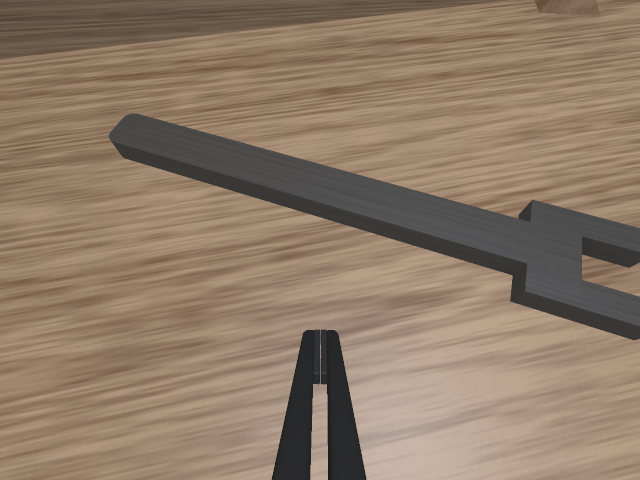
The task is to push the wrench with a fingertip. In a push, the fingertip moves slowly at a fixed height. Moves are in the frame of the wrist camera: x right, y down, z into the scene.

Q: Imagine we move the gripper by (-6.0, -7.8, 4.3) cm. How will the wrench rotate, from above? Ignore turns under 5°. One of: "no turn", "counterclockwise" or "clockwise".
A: clockwise
